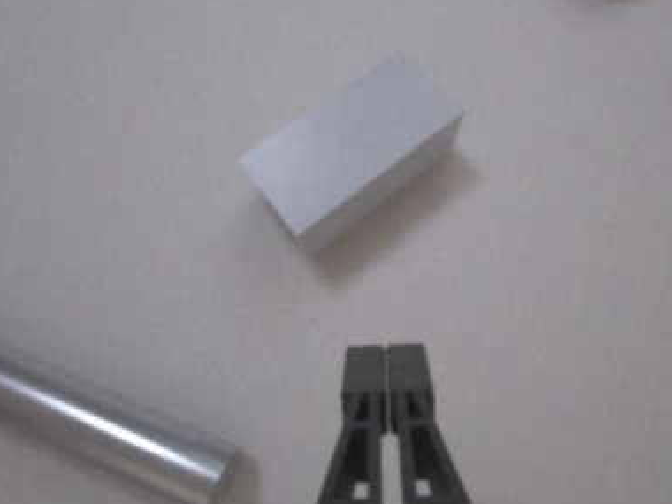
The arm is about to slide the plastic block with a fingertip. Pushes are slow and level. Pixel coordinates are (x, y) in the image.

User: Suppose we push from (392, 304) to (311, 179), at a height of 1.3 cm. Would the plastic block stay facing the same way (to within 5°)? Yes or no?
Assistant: No

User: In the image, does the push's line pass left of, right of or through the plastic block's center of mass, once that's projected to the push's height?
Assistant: Left of it

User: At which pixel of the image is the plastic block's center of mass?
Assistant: (355, 152)

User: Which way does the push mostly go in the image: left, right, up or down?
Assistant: up
